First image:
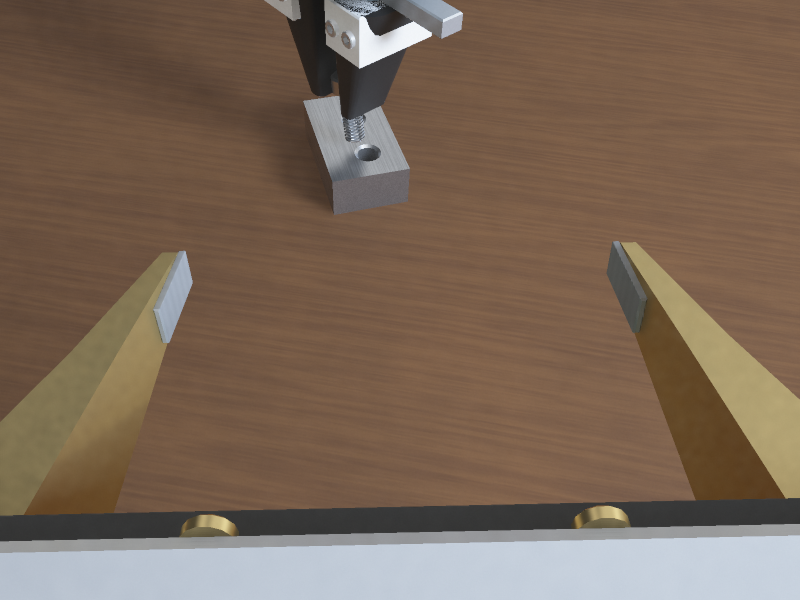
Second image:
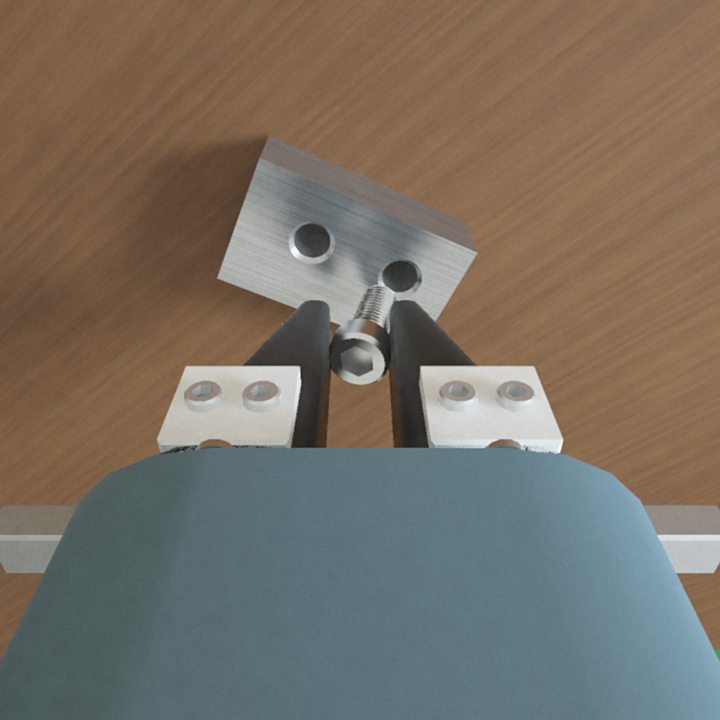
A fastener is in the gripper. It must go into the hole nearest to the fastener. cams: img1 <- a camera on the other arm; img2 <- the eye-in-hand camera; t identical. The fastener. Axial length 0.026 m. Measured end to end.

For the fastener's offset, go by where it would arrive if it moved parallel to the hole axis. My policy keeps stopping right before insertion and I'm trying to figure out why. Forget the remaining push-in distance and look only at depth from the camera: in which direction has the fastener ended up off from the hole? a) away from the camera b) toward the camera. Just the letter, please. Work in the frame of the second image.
a
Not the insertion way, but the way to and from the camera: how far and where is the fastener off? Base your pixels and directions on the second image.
2.0 mm too far from the camera
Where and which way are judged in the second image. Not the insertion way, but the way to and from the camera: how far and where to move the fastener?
2.0 mm closer to the camera
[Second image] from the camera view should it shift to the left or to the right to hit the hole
to the right
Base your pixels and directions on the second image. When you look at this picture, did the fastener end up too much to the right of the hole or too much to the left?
left
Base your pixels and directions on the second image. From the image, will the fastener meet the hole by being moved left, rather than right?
No
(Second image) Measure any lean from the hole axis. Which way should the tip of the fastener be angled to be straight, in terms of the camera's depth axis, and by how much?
Toward the camera, 3°
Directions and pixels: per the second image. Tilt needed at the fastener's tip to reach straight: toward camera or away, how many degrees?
Toward, 3°
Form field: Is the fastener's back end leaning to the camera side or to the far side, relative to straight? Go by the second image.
The back end leans 3° to the camera side.
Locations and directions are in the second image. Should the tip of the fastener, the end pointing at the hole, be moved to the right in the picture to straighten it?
No
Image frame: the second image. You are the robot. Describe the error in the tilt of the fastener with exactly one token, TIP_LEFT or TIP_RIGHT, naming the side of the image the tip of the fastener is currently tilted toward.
TIP_RIGHT
